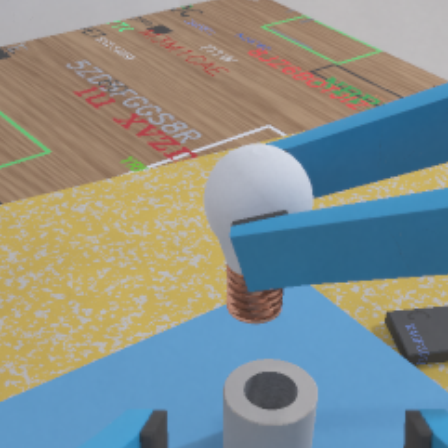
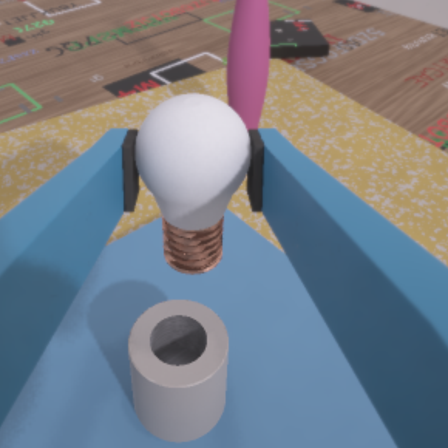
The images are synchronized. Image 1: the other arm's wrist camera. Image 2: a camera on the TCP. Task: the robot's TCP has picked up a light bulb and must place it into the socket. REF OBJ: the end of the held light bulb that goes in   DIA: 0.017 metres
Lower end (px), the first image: (254, 307)
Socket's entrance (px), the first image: (270, 390)
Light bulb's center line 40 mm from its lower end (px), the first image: (259, 185)
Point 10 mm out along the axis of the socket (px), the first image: (272, 367)
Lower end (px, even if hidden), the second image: (192, 253)
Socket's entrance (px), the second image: (178, 339)
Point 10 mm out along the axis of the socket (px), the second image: (178, 317)
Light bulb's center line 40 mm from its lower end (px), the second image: (193, 135)
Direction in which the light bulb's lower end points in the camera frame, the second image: [0.00, 0.85, 0.53]
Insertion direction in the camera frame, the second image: [0.00, 0.85, 0.53]
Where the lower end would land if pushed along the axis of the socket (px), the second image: (192, 321)
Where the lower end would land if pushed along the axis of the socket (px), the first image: (251, 380)
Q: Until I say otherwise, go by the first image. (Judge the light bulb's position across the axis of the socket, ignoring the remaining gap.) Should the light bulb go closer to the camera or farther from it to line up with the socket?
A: Closer
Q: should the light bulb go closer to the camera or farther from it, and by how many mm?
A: closer to the camera, 4.2 mm
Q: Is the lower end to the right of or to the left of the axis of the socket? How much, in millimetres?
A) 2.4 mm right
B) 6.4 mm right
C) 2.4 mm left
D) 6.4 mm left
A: D
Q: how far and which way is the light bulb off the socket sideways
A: 6.4 mm left
